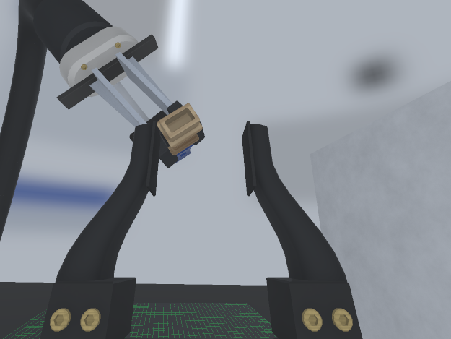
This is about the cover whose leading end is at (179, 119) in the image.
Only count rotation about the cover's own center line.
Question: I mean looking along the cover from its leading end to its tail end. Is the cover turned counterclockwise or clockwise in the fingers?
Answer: Clockwise
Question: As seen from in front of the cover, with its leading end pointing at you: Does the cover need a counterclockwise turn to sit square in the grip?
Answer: Yes
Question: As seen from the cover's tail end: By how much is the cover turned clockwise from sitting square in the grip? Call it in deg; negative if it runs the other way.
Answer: -7
